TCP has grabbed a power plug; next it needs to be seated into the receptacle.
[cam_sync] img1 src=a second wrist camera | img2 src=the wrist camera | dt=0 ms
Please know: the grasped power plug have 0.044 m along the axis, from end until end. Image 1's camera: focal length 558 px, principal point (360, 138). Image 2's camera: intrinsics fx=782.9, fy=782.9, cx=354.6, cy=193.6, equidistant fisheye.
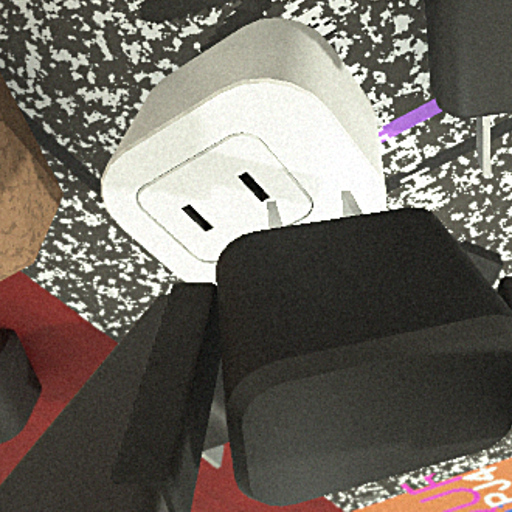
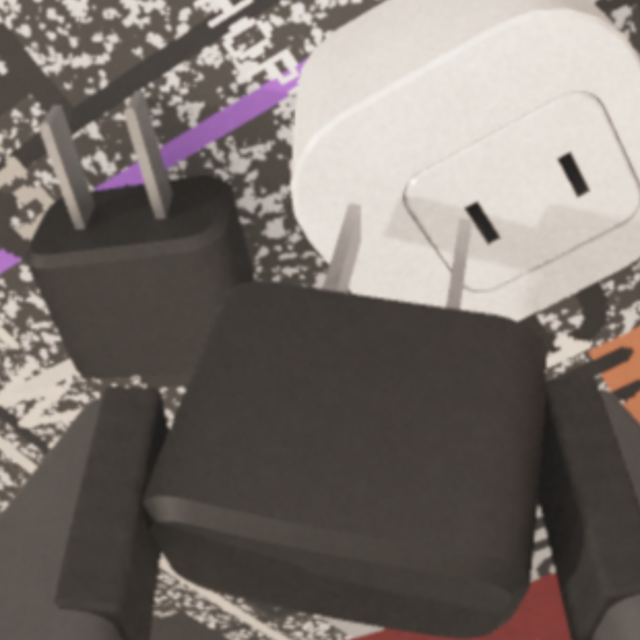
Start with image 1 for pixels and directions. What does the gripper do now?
Tilt the power plug's rear end 11 deg left and 12 deg farther from the camera, pivoting on its tip. Roll it 33 deg counterclockwise, as seen from its rear end. Move the power plug 14.5 mm left and 4.2 mm farther from the camera. Then push it straight in.
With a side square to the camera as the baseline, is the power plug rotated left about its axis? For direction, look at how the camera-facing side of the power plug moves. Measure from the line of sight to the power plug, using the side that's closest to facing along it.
No
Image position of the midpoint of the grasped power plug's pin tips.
(309, 210)
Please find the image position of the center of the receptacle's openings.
(225, 203)
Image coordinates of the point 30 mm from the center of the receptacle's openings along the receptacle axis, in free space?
(187, 347)
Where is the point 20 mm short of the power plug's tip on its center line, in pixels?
(337, 281)
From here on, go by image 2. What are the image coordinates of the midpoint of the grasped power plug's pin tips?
(409, 228)
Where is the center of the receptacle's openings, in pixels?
(528, 199)
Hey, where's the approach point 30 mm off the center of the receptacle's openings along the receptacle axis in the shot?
(597, 375)
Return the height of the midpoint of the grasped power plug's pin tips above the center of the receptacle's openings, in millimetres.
4.0
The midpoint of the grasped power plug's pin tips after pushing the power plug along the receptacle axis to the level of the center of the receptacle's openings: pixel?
(405, 209)
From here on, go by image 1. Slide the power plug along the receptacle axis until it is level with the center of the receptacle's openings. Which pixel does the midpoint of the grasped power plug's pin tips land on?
(310, 196)
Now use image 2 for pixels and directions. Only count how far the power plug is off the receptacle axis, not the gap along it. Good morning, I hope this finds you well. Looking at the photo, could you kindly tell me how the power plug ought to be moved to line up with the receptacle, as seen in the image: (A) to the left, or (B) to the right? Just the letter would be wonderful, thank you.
B
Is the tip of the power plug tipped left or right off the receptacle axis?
Right
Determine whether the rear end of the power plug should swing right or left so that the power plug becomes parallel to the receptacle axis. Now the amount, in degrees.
16 deg right
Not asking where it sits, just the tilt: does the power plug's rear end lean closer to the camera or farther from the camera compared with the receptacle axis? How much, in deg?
5 deg farther
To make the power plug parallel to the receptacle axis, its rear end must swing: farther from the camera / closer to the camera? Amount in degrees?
5 deg closer
